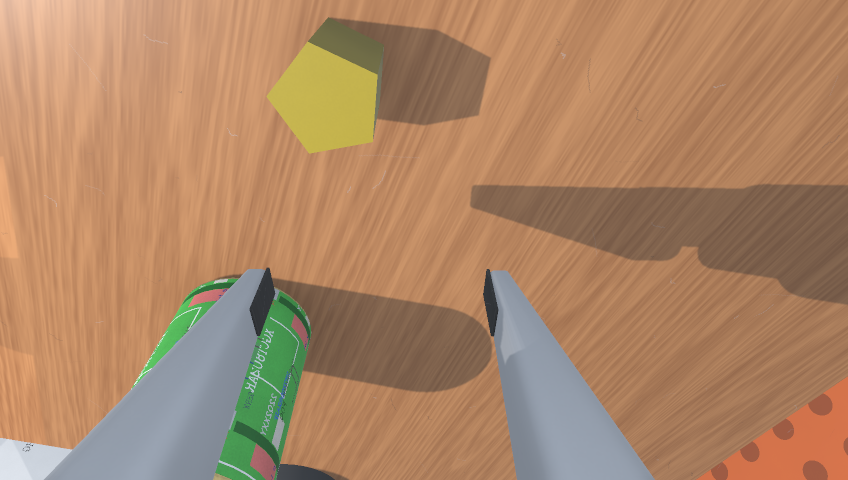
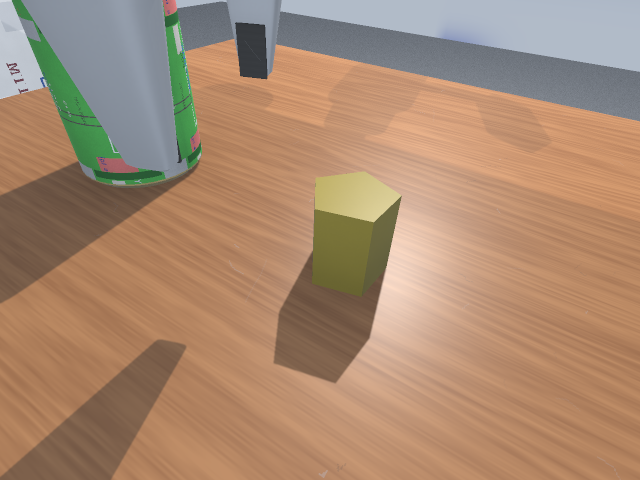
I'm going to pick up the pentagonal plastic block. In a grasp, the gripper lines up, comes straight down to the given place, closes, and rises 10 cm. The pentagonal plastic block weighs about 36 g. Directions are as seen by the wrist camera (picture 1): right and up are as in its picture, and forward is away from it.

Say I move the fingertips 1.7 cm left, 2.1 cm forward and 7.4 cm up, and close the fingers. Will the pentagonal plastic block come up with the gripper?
Yes.

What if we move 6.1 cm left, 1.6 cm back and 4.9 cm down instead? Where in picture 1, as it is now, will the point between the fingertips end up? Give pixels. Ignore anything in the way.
[166, 452]

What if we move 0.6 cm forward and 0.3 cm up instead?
[381, 271]
